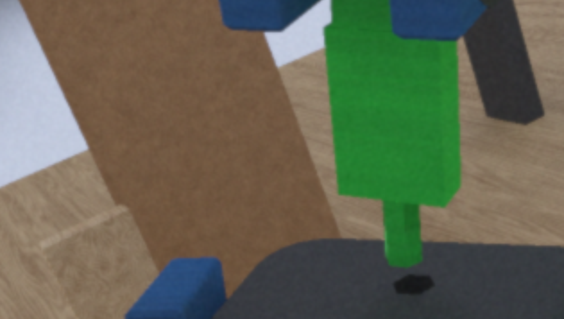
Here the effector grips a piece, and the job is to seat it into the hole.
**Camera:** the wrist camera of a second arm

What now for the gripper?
Swing the piece's back end 4° left, pivoting on its tip. Roll it 4° counterclockwise, as seen from its back end. Move the piece 0.6 mm right and 1.0 mm toward the camera. Then slide it straight in.
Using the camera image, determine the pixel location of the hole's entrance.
(413, 284)
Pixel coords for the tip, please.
(403, 258)
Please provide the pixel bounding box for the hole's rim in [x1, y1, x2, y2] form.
[392, 274, 434, 294]
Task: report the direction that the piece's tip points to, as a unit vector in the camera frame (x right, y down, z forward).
[0.04, 0.86, 0.50]
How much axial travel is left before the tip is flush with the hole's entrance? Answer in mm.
2.4 mm
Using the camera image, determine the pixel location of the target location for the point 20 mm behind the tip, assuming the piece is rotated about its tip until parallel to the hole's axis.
(377, 59)
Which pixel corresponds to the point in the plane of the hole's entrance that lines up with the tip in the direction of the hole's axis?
(406, 280)
